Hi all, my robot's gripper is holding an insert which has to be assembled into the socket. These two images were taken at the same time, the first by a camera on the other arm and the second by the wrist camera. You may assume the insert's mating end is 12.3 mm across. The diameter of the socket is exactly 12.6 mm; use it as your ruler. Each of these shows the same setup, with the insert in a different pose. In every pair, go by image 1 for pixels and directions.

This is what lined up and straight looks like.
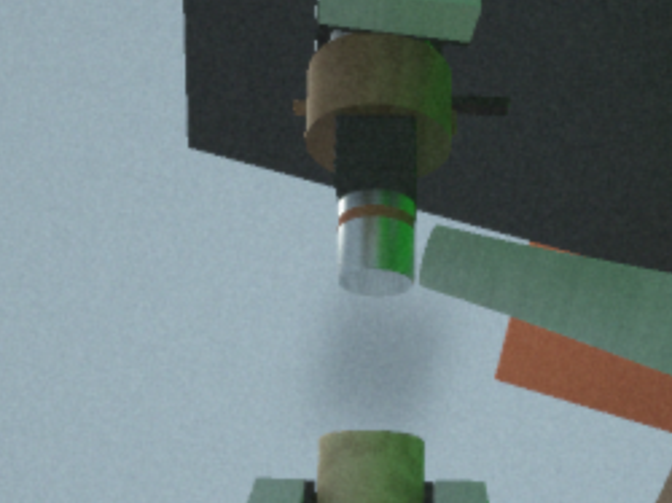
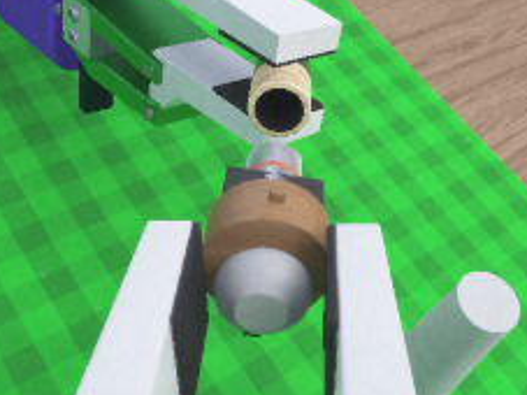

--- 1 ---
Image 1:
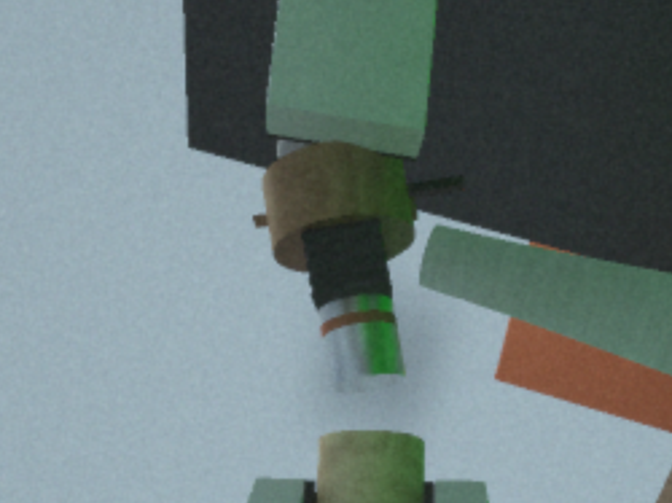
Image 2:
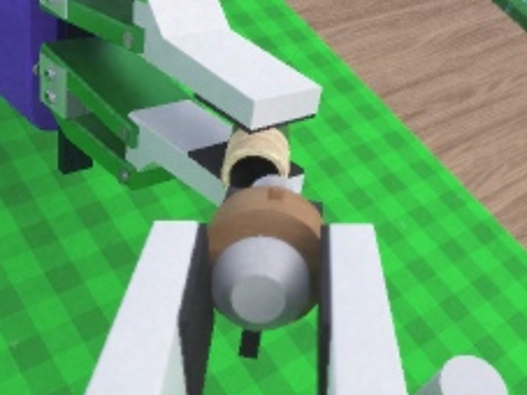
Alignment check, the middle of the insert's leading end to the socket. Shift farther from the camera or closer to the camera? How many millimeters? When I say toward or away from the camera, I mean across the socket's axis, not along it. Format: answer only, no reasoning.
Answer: 5.1 mm closer

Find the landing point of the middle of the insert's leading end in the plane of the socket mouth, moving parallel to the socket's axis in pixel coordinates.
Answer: (367, 444)

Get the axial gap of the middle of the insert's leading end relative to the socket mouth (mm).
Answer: 9.9
